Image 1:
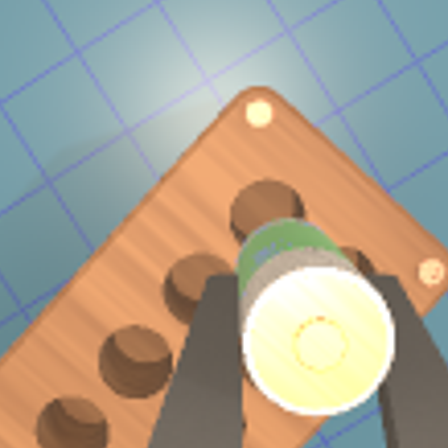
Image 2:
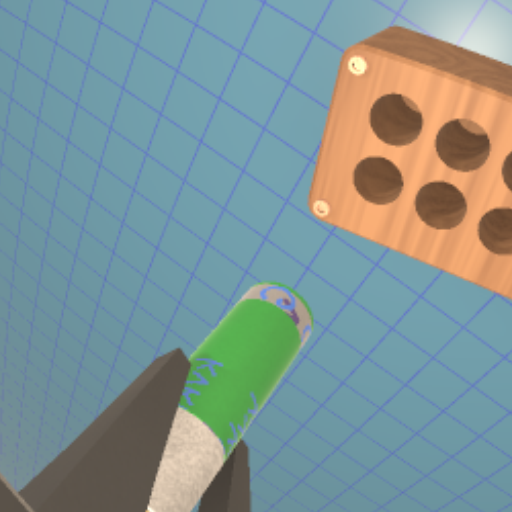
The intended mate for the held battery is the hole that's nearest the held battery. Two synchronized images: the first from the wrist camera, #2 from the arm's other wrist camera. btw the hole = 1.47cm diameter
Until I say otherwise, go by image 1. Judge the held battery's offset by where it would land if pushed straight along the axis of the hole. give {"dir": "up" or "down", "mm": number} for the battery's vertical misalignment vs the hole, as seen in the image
{"dir": "down", "mm": 1}
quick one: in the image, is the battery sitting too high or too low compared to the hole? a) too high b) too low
b
